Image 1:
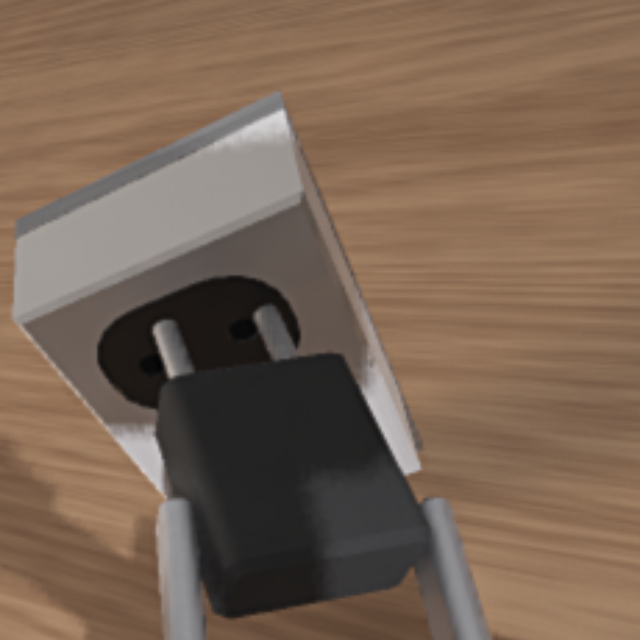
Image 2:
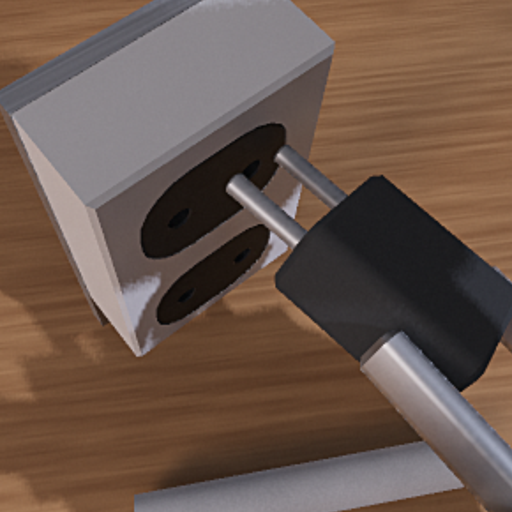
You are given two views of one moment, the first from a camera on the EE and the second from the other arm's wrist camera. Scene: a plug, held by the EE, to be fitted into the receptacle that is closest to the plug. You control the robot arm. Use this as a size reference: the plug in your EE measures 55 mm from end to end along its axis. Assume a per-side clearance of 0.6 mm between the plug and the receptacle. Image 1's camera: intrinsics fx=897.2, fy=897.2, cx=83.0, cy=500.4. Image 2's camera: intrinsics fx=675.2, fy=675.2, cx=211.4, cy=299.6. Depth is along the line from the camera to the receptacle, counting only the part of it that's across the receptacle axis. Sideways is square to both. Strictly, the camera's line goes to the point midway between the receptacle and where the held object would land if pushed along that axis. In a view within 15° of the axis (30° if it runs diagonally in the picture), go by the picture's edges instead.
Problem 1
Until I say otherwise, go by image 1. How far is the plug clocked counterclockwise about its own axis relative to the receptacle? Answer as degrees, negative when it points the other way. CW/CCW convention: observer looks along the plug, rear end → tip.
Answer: -30
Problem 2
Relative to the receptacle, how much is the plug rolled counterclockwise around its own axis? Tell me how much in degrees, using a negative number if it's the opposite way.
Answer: -30
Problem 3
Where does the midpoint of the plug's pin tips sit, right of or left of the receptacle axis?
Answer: Right
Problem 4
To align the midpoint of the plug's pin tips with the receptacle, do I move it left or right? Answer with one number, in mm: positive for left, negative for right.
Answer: 3.9
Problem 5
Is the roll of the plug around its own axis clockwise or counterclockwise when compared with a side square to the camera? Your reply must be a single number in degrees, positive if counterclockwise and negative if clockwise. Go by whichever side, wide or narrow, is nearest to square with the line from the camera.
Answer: -23
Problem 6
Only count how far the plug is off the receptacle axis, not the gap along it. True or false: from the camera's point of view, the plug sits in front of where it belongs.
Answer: True
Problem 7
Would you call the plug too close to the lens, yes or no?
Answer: Yes
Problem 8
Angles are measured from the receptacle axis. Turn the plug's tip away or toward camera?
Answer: away
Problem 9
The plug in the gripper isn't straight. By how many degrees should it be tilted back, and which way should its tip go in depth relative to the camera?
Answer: 4°, tip away from the camera
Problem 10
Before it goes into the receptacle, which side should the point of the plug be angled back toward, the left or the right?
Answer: It should be angled back toward the right.
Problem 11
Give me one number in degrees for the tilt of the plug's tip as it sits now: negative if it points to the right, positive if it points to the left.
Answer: +11°
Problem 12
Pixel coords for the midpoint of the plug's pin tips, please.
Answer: (215, 319)
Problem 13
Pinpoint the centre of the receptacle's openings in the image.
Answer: (197, 348)
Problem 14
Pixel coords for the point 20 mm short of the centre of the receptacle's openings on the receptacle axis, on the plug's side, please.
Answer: (206, 428)
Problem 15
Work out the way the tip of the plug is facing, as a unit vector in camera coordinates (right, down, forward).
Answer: [-0.21, -0.81, 0.54]
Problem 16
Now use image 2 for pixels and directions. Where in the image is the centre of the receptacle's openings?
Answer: (215, 194)
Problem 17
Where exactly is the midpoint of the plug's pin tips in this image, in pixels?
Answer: (257, 165)
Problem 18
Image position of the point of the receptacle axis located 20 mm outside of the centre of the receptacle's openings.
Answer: (277, 263)
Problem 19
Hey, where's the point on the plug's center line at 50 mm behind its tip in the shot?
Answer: (454, 336)
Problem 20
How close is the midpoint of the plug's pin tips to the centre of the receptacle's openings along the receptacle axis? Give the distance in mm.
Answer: 4.1 mm
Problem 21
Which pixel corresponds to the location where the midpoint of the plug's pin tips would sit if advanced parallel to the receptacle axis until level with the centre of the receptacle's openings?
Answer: (244, 151)
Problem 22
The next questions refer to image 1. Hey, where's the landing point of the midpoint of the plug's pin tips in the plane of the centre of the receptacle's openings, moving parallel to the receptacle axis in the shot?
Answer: (212, 303)
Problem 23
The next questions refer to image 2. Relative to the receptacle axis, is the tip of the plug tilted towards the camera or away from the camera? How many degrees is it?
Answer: Towards, 10°
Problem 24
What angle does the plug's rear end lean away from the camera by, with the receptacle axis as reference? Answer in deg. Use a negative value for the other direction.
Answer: 10
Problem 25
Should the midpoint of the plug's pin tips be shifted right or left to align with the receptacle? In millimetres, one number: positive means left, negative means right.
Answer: 10.1
